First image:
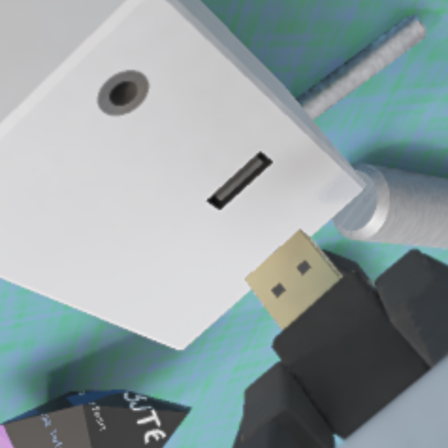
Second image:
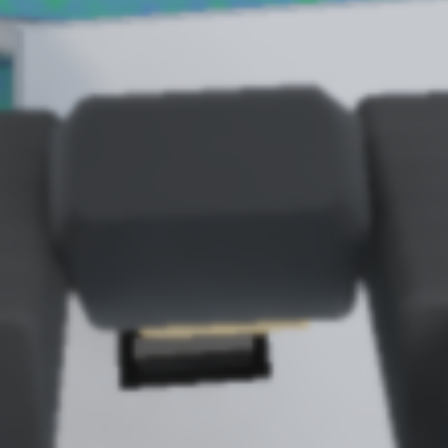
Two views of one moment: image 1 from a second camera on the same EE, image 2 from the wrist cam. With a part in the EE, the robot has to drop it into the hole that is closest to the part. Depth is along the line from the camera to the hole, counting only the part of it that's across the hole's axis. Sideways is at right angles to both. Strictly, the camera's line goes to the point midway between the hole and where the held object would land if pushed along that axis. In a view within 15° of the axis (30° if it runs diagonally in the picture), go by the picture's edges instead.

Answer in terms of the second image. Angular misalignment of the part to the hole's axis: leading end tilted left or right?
right
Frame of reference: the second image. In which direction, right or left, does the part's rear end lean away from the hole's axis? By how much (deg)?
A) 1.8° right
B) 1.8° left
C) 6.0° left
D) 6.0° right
B
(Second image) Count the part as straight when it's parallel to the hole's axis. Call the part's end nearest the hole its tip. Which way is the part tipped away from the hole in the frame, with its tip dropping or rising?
dropping
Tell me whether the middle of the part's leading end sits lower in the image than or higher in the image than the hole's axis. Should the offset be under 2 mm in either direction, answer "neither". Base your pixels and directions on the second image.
neither
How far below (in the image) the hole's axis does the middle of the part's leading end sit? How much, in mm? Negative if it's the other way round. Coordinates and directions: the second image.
-2
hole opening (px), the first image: [239, 181]
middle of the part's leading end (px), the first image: [276, 257]
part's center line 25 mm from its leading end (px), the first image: [370, 376]
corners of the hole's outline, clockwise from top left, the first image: [205, 201], [260, 150], [274, 161], [219, 211]
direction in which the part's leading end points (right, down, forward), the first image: [-0.54, -0.68, 0.50]
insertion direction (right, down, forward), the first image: [-0.49, -0.68, 0.54]
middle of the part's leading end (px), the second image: [224, 301]
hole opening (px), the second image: [193, 353]
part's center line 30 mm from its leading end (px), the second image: [206, 178]
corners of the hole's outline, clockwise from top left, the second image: [115, 327], [267, 316], [273, 380], [118, 391]
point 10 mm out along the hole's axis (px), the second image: [191, 335]
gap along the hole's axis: 15 mm
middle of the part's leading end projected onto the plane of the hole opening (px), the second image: [224, 332]
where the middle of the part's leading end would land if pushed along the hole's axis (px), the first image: [232, 194]
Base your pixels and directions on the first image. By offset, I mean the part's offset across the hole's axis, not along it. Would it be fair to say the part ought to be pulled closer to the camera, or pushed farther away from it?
pulled
